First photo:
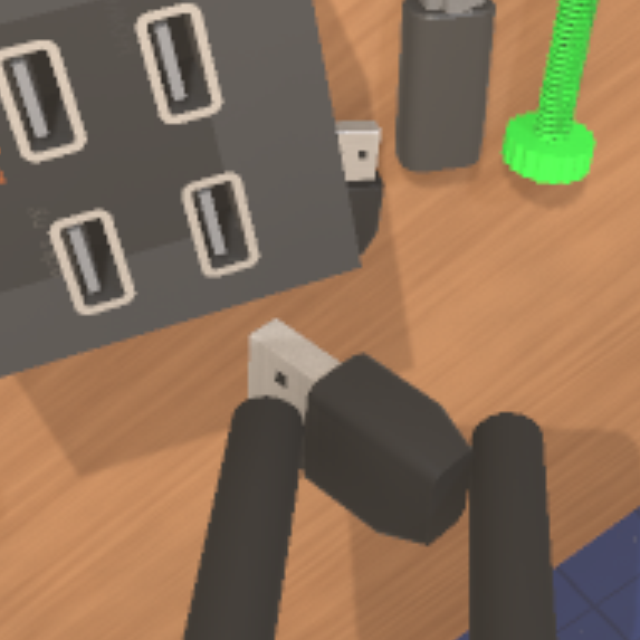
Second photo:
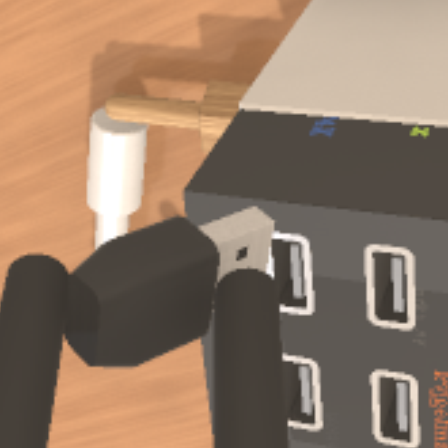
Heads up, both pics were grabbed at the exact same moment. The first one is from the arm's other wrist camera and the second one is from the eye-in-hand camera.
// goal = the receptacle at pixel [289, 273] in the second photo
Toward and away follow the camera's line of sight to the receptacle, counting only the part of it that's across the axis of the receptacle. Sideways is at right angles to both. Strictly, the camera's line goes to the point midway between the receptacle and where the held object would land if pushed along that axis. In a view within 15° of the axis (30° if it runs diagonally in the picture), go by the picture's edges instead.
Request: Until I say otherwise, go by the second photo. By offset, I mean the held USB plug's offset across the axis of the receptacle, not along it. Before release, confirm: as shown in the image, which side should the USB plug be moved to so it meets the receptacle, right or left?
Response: Right

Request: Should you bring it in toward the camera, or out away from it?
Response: Out away from it

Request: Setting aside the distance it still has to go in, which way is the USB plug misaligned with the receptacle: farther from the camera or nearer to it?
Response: Nearer

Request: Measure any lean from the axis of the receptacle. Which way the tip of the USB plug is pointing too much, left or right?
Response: It points too much to the right.

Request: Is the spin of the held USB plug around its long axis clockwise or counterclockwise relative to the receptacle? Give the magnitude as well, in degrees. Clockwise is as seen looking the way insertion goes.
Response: Clockwise, 11 degrees

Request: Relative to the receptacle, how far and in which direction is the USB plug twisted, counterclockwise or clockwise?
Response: It's twisted 11° clockwise.

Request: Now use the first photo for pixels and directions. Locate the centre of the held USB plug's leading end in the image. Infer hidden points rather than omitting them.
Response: (260, 362)

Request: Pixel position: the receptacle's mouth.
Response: (221, 225)

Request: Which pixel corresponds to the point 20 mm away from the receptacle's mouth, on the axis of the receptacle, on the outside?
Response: (257, 327)

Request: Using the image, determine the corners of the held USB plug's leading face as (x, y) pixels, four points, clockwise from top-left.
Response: (248, 333), (276, 316), (272, 389), (245, 406)

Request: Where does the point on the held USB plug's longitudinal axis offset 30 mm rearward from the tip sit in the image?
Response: (448, 497)

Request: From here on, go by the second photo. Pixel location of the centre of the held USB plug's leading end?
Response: (259, 248)

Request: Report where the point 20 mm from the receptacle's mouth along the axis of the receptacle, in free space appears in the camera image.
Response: (247, 356)

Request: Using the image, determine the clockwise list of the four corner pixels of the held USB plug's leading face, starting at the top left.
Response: (255, 204), (276, 221), (264, 290), (244, 273)

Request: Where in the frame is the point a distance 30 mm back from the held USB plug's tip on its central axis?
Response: (82, 319)

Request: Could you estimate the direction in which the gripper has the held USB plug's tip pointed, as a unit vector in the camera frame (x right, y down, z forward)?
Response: [0.77, -0.20, 0.61]

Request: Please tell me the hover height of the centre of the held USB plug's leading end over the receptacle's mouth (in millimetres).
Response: 11.8 mm

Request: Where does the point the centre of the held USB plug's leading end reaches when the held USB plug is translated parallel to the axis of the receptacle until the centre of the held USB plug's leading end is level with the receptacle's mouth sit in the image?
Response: (284, 203)

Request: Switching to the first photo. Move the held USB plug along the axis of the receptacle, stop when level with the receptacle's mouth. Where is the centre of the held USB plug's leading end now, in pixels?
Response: (239, 303)
